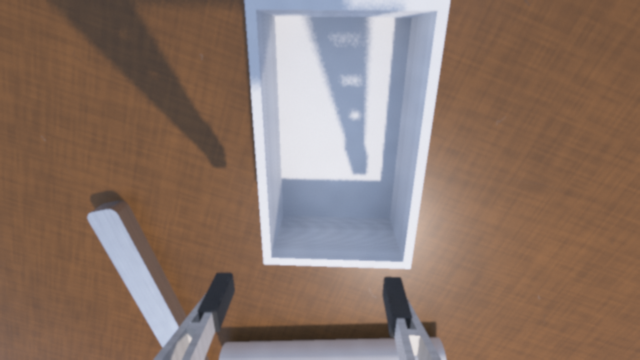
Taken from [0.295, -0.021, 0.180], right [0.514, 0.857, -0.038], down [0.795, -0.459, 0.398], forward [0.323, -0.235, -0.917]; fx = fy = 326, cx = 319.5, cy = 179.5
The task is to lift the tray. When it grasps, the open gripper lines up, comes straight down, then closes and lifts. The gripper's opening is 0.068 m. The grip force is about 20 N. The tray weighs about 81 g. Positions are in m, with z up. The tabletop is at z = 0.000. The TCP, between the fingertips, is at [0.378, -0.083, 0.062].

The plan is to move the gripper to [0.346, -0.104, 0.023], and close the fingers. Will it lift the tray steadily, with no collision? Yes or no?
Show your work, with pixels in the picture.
Open fingertips: [188, 207] and [310, 209]
Their height above the table: 0.023 m
Way in: clear.
The fingers overlap it by 0.023 m from their tips.
Width at the pads: 0.004 m
Once gripped, the pads press on it head-on.
Weight: about 81 g
Center of mass: [339, 136], 0.053 m horizontally from the middle of where it's gripped
The pads can hold that.
Answer: Yes

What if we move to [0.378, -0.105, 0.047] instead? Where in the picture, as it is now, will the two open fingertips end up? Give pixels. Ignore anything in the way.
[208, 279] and [339, 282]

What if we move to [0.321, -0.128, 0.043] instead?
[101, 210] and [239, 212]

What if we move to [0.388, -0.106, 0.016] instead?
[234, 257] and [344, 259]
